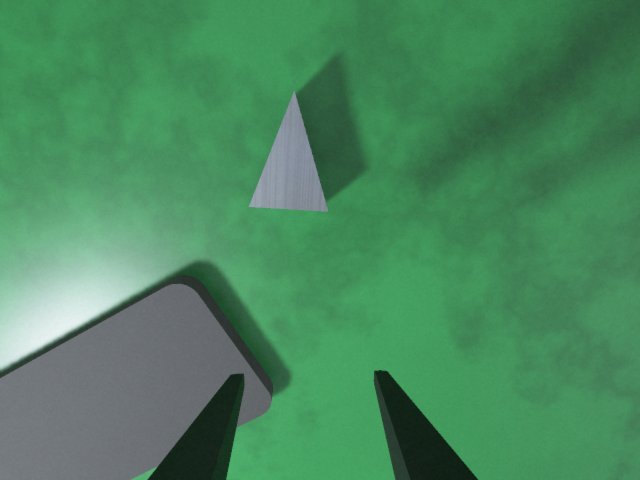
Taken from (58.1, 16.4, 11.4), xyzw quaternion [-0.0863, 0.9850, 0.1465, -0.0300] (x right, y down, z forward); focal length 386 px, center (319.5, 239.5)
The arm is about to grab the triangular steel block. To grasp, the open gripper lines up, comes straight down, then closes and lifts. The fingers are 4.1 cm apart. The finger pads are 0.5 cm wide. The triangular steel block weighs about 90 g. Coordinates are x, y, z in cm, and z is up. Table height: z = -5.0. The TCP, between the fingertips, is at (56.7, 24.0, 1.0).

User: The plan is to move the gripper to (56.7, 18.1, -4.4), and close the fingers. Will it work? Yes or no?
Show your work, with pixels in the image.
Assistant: Open fingertips: (284, 170) and (385, 169)
Their height above the table: 0.6 cm
Way in: a finger hits the triangular steel block at (277, 179).
Answer: No

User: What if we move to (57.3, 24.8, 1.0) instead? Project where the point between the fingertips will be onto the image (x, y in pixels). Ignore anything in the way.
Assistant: (287, 394)

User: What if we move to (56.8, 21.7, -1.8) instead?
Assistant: (317, 275)
